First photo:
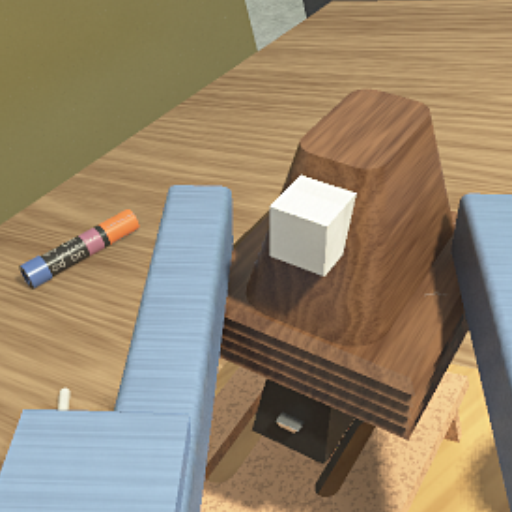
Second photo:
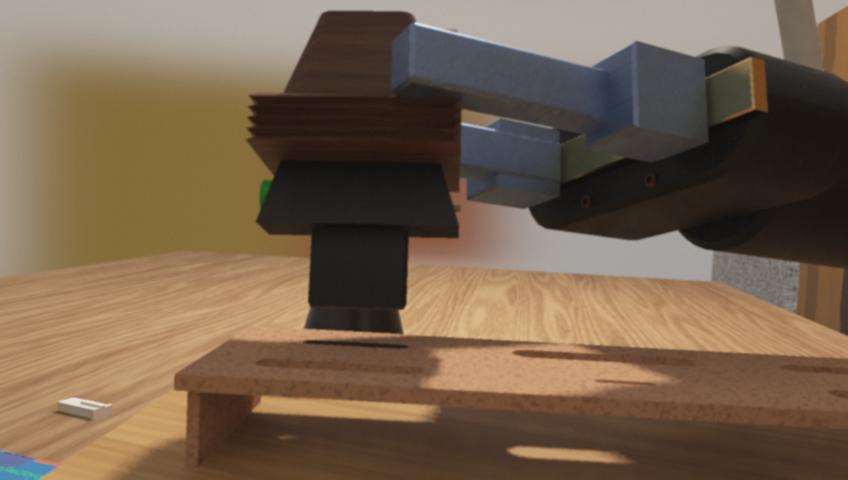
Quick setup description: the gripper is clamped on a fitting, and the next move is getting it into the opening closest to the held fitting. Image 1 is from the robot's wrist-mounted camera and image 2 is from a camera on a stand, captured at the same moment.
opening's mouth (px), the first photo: (347, 451)
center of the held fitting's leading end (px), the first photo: (340, 423)
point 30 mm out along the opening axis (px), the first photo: (326, 367)
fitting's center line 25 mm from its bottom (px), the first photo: (346, 355)
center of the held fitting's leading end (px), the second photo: (356, 308)
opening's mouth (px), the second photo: (355, 344)
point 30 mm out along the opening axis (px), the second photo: (360, 240)
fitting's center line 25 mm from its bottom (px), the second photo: (360, 223)
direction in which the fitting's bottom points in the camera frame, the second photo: [-0.03, 0.98, -0.20]
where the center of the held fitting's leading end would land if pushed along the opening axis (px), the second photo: (355, 344)
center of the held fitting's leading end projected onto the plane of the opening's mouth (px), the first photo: (348, 451)
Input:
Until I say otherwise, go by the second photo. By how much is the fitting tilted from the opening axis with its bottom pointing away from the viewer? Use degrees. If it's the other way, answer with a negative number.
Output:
-15
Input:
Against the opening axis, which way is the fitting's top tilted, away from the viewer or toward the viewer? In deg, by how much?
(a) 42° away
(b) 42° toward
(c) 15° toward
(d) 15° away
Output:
d
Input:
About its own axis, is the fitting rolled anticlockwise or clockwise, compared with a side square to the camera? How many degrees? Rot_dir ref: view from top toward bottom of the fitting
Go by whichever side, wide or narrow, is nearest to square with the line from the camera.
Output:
7° clockwise
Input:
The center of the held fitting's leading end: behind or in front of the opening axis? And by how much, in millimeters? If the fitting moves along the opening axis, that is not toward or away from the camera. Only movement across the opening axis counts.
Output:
0 mm
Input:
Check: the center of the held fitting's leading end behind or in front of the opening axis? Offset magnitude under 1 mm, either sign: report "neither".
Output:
neither
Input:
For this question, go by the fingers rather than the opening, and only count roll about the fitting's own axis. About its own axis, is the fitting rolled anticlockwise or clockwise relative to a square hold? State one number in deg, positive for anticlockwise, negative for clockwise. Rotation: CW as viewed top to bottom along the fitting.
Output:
-28
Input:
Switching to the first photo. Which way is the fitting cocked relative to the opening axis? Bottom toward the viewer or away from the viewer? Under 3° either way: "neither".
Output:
away
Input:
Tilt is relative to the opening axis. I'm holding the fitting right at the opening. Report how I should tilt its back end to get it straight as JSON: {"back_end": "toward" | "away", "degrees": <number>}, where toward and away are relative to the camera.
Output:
{"back_end": "away", "degrees": 8}
